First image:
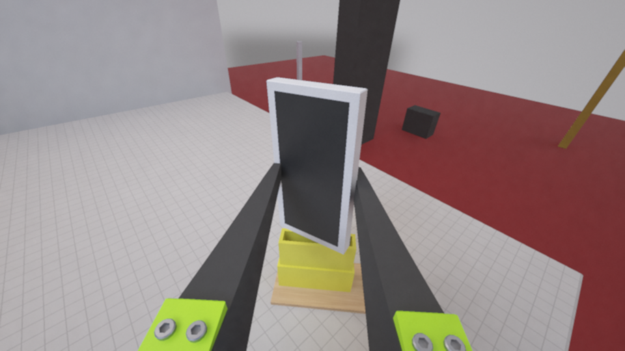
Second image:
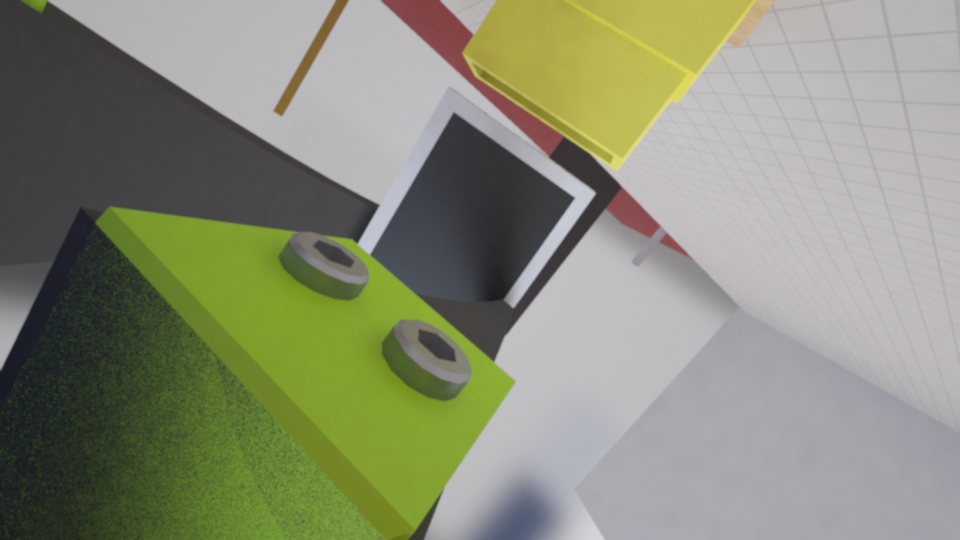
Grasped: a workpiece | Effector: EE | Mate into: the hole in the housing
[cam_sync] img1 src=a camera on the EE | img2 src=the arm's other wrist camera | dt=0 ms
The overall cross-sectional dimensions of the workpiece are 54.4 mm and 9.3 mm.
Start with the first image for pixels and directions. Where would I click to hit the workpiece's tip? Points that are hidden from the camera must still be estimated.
(313, 235)
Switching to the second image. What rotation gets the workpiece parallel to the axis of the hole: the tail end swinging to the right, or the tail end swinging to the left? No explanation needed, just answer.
left
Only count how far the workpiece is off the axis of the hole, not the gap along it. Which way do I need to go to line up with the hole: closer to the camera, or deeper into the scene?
Deeper into the scene.
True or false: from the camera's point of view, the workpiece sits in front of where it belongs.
True
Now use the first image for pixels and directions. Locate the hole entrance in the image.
(317, 238)
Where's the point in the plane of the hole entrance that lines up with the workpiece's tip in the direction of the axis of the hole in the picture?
(312, 245)
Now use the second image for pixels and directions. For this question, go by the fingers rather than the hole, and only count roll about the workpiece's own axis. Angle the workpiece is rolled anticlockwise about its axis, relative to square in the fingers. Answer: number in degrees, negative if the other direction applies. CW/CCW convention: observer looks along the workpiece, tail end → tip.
-28.9
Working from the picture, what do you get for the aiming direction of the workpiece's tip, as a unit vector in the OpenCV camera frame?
[0.55, -0.81, -0.22]
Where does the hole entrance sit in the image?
(540, 112)
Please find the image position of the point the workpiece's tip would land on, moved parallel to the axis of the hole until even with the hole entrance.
(547, 109)
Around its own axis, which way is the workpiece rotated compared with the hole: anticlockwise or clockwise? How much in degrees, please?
26.5° clockwise
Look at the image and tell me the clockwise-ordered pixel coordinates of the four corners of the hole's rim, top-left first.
(471, 61), (613, 155), (610, 164), (479, 76)
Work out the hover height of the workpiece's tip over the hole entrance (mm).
11.7
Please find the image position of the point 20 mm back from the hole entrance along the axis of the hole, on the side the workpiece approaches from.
(504, 164)
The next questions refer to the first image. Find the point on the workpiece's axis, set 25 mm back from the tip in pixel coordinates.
(313, 209)
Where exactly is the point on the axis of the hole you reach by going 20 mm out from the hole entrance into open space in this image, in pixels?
(318, 220)
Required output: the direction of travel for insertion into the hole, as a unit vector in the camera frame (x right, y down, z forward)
[-0.03, 0.81, 0.58]
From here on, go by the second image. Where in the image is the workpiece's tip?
(524, 142)
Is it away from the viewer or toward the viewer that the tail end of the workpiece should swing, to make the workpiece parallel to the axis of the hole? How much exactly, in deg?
2.4° toward
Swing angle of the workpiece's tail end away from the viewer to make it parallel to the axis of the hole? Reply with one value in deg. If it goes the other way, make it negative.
-2.4
